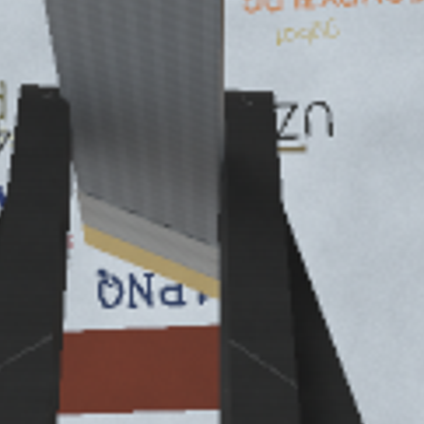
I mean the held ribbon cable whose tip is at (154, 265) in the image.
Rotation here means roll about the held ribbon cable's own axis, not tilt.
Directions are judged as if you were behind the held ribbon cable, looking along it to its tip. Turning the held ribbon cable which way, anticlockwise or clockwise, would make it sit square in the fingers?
Anticlockwise
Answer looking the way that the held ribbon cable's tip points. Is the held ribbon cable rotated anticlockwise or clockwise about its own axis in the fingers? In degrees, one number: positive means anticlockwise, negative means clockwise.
-22
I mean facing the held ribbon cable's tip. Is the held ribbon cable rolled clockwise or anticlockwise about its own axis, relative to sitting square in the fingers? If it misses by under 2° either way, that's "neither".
Anticlockwise
